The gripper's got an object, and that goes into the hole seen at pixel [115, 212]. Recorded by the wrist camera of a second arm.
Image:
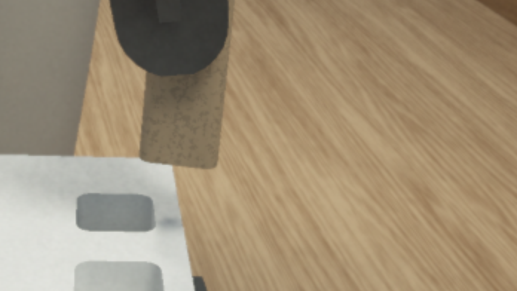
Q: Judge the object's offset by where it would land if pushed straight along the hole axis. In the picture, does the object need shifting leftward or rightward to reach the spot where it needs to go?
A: It needs shifting leftward.
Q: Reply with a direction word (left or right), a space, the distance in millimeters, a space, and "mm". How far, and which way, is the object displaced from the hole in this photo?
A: right 9.2 mm
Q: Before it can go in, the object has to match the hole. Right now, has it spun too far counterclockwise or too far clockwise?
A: clockwise
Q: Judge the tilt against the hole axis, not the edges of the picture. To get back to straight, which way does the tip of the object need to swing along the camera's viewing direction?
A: Away from the camera
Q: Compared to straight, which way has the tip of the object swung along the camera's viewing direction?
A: Toward the camera
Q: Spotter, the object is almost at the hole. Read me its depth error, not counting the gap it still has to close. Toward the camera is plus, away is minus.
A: +2.7 mm
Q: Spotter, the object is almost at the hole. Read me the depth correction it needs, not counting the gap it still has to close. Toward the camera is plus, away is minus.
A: -2.7 mm
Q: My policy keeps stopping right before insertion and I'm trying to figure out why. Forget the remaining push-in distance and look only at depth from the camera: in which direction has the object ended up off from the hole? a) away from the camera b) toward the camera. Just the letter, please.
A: b
